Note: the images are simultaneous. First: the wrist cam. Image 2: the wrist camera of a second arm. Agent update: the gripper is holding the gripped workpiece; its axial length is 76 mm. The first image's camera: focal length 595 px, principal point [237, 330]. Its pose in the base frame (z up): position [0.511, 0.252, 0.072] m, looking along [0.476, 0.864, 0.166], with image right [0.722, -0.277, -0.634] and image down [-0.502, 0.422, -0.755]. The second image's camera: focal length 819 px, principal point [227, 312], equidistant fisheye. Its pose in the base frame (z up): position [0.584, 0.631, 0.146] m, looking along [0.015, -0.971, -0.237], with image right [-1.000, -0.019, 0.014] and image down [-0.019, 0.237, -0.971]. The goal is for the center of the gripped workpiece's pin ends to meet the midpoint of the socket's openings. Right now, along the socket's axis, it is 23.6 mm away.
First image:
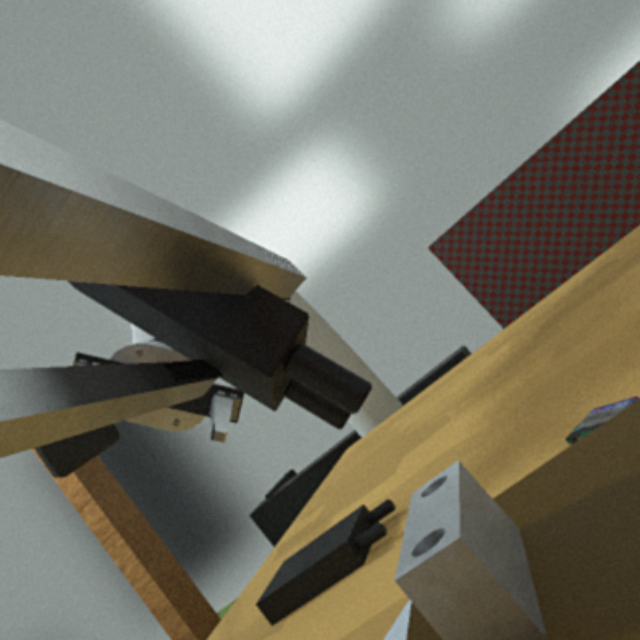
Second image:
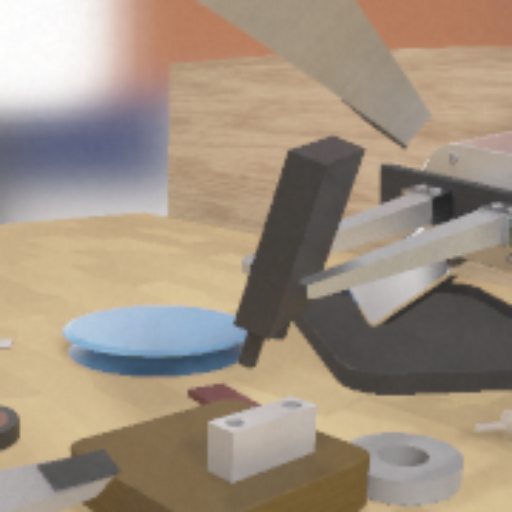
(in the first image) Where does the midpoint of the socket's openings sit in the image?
[431, 511]
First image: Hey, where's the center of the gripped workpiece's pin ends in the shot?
[355, 410]
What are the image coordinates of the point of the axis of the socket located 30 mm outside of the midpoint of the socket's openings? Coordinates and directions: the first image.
[328, 390]
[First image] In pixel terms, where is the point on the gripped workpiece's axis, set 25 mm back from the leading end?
[249, 347]
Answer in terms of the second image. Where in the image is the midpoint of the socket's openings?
[264, 413]
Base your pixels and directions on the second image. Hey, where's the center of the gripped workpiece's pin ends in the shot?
[262, 349]
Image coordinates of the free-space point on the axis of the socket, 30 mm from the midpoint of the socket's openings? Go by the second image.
[266, 333]
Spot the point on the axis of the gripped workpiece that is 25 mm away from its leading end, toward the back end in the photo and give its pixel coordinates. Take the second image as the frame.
[283, 287]
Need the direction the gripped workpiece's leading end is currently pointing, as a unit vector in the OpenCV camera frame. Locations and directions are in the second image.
[-0.27, 0.87, 0.42]
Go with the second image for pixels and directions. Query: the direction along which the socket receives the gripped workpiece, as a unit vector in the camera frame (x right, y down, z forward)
[-0.01, 0.97, 0.24]
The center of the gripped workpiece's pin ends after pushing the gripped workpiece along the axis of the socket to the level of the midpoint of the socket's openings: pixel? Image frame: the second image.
[260, 412]
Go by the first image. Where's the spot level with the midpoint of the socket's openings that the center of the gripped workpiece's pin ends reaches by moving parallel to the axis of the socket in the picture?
[437, 506]
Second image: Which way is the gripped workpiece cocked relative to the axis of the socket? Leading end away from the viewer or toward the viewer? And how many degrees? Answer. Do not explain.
11 degrees away
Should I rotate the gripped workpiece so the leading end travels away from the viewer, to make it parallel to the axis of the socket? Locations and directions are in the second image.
no
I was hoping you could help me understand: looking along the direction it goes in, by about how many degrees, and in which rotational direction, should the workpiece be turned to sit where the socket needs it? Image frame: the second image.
25° clockwise
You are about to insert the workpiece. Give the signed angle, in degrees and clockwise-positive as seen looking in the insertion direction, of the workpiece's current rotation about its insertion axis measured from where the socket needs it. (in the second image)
-25°
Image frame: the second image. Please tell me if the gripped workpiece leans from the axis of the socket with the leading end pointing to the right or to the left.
left
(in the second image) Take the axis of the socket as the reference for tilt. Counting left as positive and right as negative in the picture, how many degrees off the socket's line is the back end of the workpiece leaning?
-15°
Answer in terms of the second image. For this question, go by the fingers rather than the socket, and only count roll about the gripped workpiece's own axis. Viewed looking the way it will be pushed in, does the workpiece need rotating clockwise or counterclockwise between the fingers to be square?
clockwise
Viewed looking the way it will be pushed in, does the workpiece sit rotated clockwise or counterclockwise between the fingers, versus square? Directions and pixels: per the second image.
counterclockwise
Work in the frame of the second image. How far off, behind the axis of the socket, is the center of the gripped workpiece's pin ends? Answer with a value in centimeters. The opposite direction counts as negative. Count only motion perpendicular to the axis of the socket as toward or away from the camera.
0.08
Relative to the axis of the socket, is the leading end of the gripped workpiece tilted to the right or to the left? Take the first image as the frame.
right
